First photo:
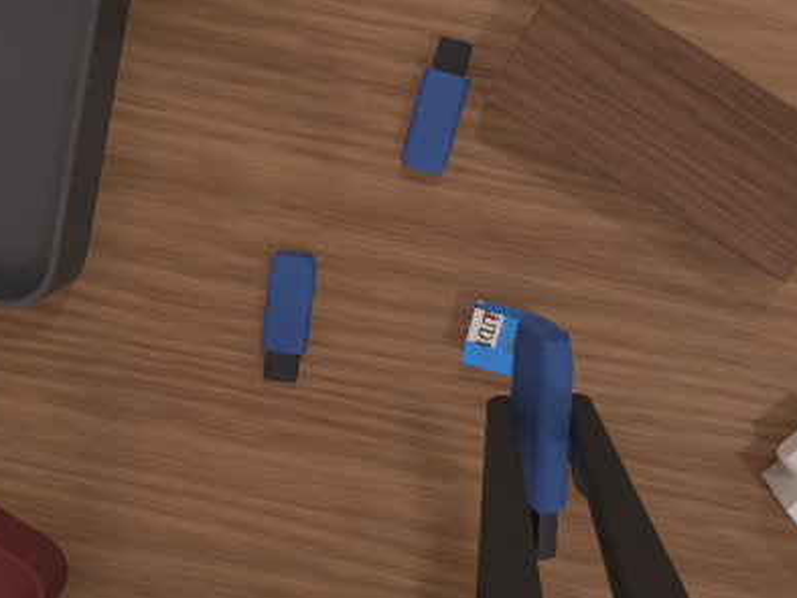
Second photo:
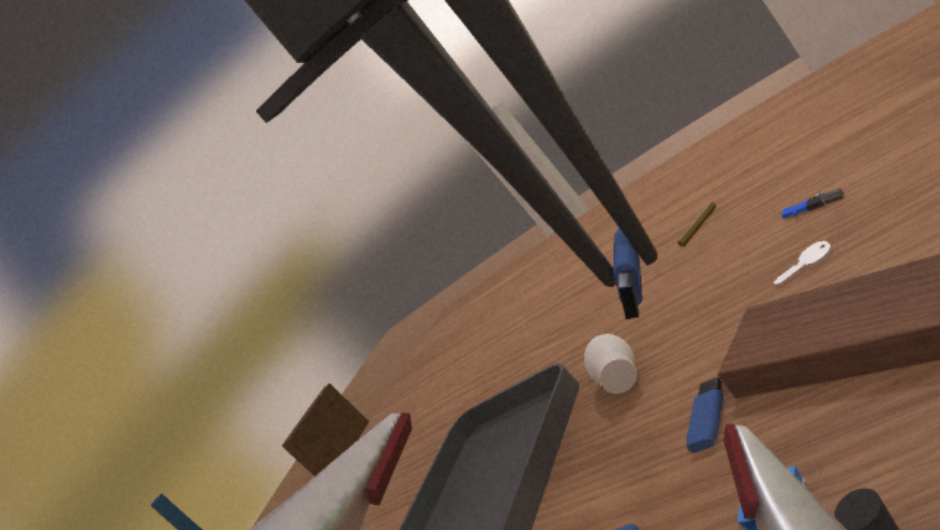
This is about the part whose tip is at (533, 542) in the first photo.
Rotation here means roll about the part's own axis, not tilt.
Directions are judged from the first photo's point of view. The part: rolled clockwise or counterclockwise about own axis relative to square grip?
counterclockwise

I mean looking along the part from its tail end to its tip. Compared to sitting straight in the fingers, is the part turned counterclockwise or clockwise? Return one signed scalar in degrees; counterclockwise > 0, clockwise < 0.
21.0
